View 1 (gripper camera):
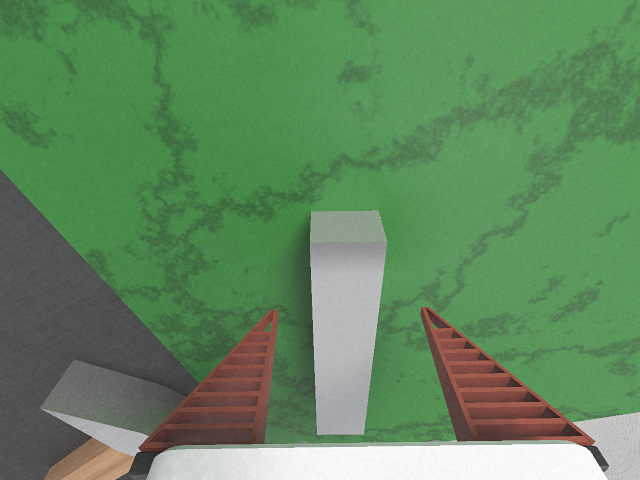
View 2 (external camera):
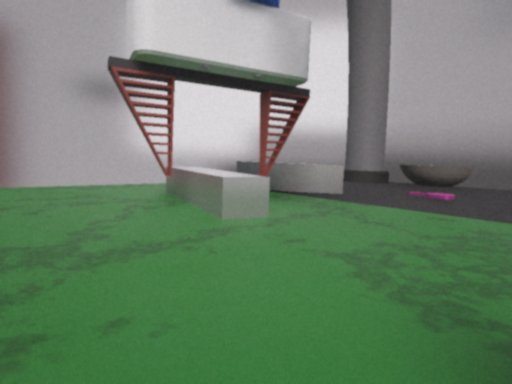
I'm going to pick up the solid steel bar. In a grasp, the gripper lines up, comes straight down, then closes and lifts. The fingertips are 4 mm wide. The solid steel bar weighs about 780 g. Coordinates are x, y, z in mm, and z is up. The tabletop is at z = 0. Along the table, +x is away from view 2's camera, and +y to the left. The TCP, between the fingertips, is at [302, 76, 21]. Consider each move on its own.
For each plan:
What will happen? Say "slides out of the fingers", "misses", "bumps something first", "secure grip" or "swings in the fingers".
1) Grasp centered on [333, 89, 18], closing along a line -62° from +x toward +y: secure grip
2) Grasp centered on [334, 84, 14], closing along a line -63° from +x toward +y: secure grip
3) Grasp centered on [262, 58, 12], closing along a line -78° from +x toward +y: slides out of the fingers
